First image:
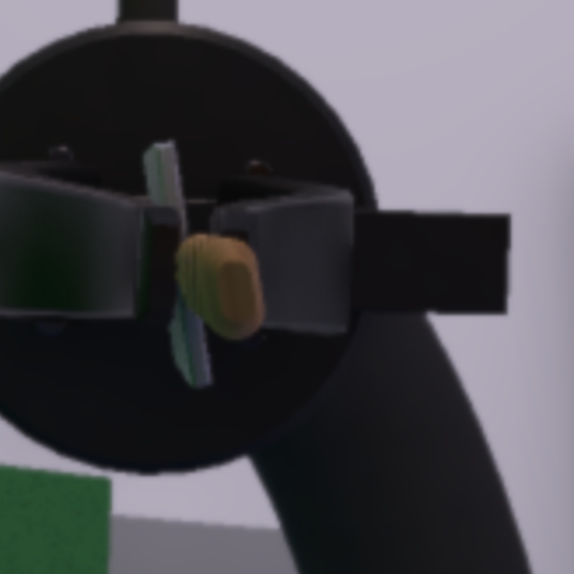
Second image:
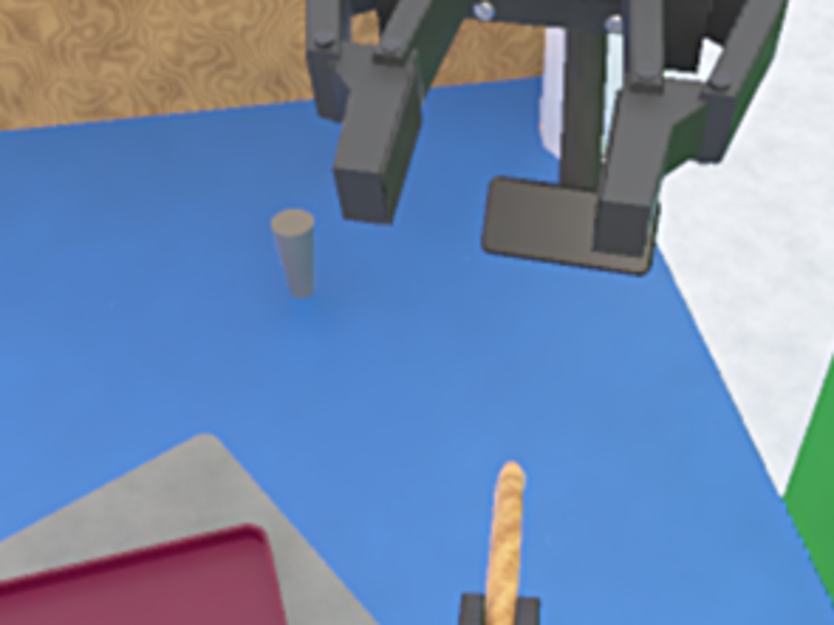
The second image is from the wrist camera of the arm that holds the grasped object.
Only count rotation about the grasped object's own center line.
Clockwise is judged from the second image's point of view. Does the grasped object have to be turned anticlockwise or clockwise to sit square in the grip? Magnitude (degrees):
anticlockwise, 12 deg
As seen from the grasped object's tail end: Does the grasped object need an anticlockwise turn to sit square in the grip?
yes
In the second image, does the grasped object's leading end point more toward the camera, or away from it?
away
